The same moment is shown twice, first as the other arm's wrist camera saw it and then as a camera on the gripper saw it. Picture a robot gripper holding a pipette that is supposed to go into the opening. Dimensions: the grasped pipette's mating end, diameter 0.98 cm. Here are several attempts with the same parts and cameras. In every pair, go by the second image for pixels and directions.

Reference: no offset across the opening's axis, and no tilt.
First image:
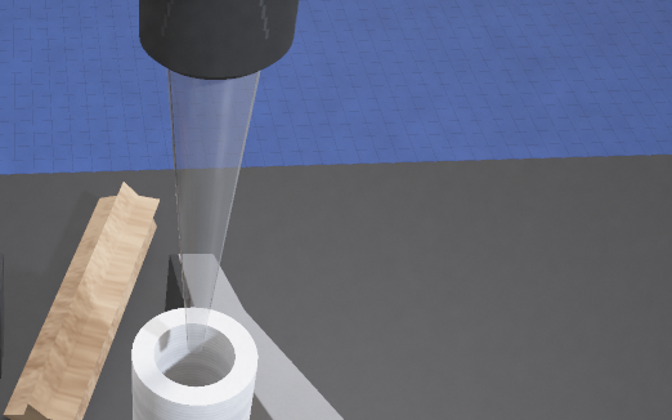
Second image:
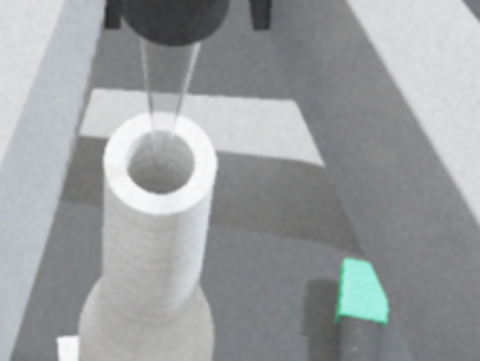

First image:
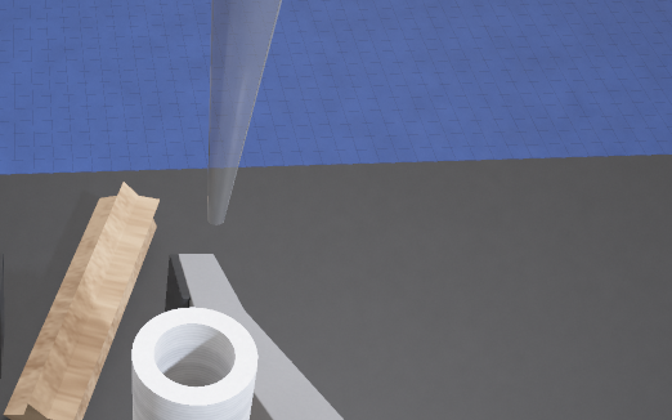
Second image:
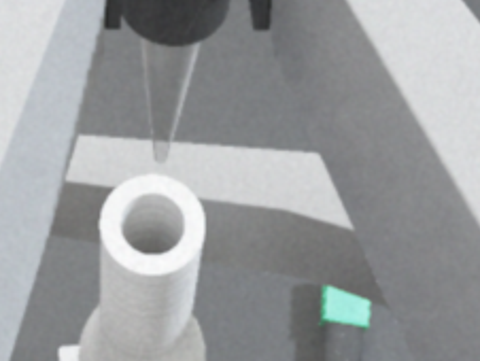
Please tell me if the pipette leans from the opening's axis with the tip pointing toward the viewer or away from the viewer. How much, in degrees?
3° toward
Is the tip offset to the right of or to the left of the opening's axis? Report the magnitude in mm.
0 mm
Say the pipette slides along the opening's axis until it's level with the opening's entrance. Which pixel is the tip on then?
(155, 215)
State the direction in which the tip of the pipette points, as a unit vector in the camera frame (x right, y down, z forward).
[-0.02, 0.57, 0.82]
